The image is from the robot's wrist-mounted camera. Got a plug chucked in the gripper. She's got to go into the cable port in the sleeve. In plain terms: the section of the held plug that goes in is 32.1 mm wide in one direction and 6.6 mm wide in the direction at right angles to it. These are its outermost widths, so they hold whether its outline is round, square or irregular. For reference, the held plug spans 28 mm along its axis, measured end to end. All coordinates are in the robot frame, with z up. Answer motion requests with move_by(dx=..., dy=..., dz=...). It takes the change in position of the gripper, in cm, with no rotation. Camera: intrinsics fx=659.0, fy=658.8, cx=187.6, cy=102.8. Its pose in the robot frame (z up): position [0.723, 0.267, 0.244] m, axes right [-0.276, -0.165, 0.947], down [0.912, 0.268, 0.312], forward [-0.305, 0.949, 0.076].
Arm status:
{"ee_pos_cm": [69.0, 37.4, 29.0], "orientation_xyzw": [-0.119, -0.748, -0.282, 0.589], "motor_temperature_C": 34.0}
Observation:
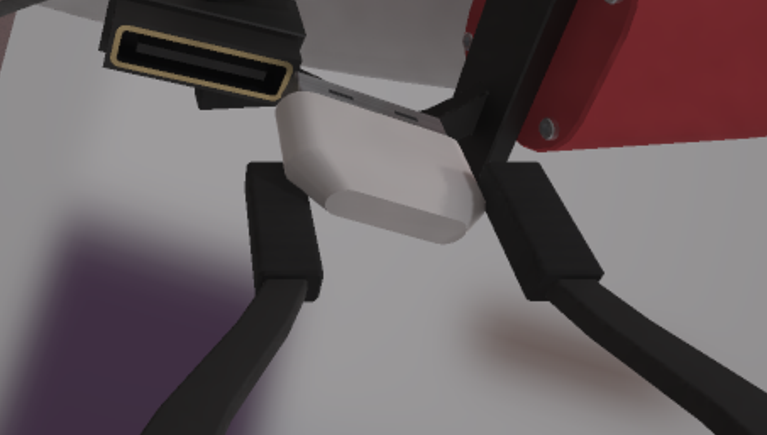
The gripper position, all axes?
[69.0, 37.4, 29.0]

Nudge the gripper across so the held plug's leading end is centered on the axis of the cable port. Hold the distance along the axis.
move_by(dx=0.4, dy=-0.1, dz=-3.1)
